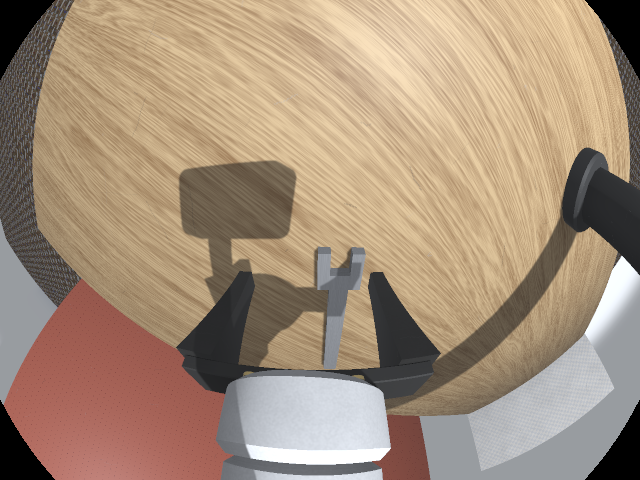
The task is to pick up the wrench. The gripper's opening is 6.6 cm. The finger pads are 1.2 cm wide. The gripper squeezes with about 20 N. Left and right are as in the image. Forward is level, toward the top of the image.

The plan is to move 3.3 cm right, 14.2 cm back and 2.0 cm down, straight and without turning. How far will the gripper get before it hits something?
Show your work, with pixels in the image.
Path of the gripper's tip: (310, 279) to (345, 361)
Height above the table: 3.1 cm to 1.1 cm
Nothing is in the way.
Answer: All the way

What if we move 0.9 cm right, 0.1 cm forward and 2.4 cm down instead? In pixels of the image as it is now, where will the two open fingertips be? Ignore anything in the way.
(274, 253) and (376, 253)
